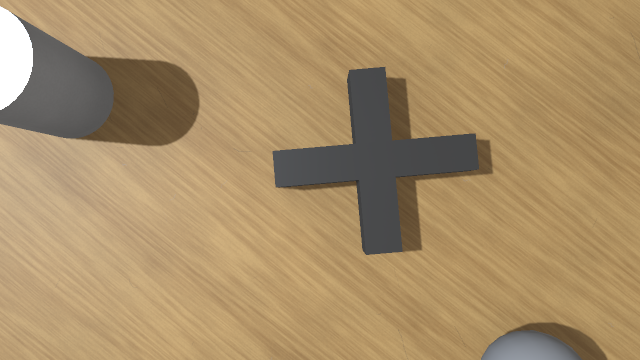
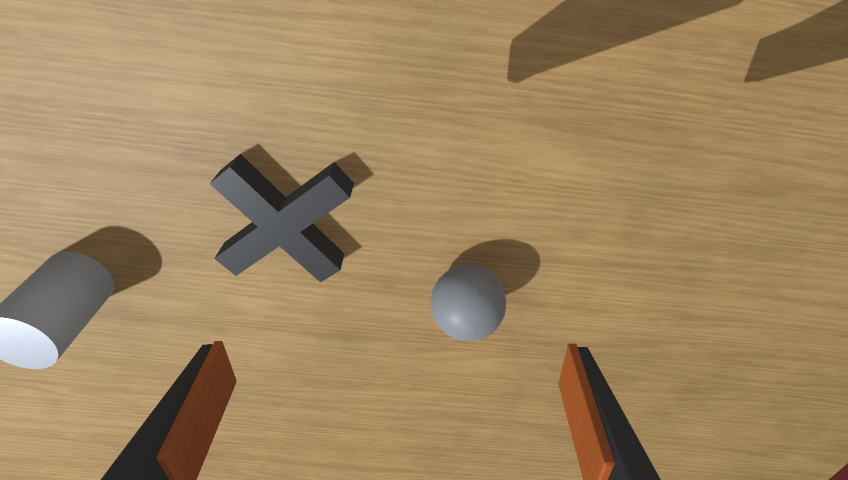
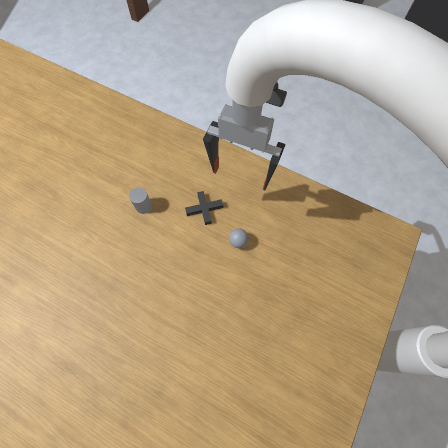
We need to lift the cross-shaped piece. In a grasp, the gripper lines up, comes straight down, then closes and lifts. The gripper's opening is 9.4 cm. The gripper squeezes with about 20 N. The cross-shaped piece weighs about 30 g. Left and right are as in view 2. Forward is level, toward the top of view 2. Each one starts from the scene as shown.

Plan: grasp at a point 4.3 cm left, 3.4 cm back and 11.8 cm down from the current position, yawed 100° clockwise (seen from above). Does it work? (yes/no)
yes

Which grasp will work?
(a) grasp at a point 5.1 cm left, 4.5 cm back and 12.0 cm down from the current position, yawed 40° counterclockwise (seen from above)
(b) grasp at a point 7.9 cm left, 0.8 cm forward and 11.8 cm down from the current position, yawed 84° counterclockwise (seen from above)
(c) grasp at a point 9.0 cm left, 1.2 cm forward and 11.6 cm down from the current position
(a)

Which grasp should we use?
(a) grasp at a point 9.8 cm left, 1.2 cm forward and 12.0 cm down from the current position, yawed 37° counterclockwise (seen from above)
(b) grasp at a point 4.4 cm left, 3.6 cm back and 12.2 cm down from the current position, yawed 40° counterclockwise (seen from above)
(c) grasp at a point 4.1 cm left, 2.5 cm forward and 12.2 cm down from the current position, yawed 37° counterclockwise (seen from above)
(b)
